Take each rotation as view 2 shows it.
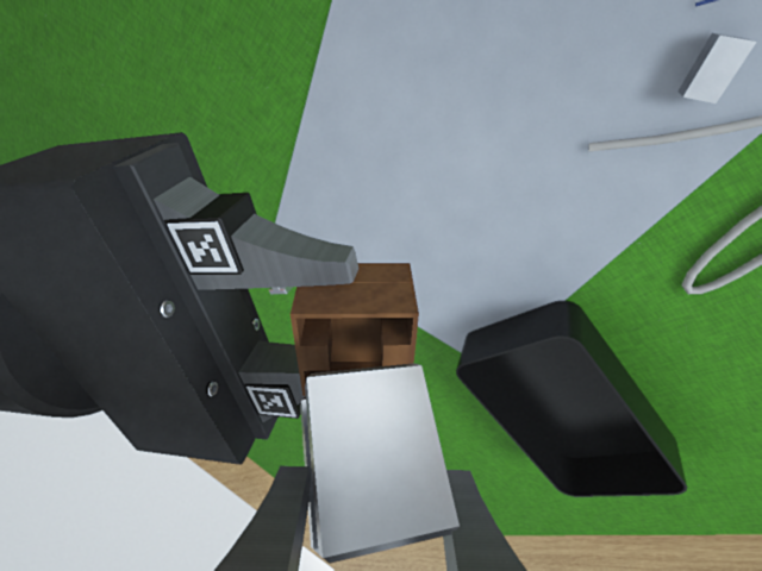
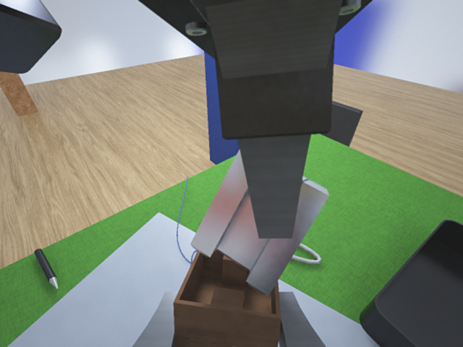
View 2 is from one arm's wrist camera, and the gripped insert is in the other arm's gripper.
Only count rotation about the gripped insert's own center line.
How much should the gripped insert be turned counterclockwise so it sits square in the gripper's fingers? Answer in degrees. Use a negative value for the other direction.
13
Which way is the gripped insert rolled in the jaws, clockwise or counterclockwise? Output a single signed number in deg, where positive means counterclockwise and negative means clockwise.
-13
